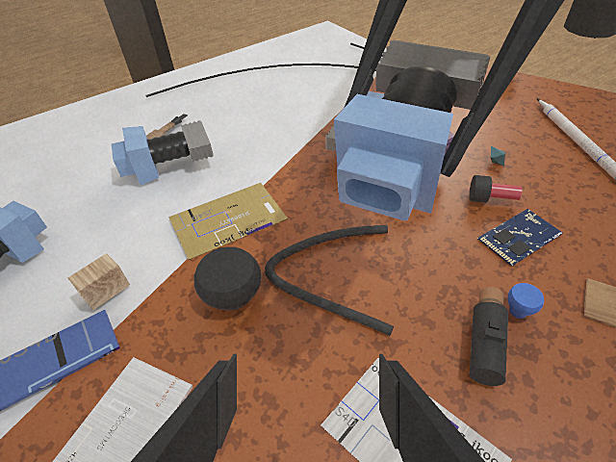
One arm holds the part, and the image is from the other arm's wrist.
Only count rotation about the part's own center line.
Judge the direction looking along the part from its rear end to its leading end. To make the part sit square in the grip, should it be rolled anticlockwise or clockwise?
anticlockwise
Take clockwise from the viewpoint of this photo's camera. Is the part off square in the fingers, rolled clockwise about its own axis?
no
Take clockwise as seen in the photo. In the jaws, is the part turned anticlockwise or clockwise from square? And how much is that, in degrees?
15° anticlockwise
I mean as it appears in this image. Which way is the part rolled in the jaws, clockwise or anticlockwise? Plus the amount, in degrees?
15° anticlockwise
